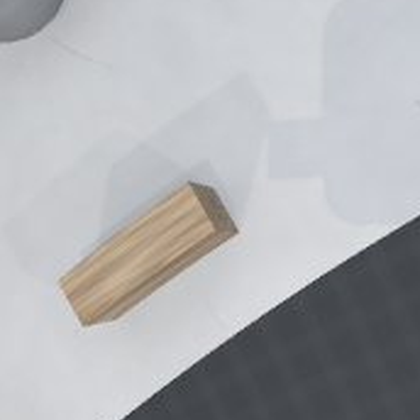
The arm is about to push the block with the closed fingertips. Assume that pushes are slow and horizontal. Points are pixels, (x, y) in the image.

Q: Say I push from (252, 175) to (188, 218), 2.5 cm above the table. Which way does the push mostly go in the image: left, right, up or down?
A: left

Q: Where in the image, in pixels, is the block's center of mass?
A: (147, 254)

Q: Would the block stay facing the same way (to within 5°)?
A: Yes
